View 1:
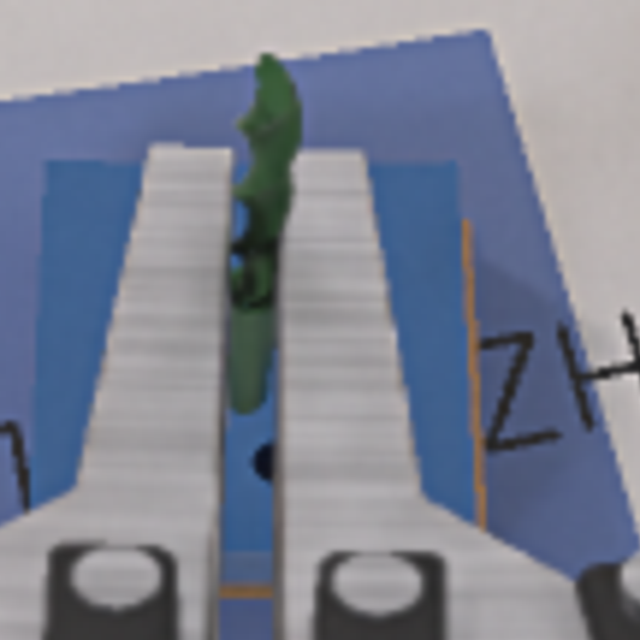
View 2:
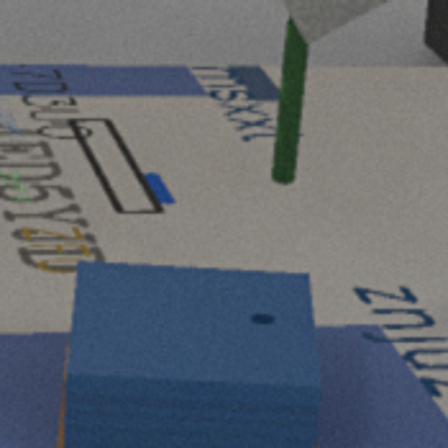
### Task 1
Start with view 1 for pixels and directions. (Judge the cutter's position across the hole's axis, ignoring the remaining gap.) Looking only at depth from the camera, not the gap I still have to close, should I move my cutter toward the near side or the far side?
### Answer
Toward the far side.

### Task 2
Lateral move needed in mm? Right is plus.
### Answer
3.2 mm
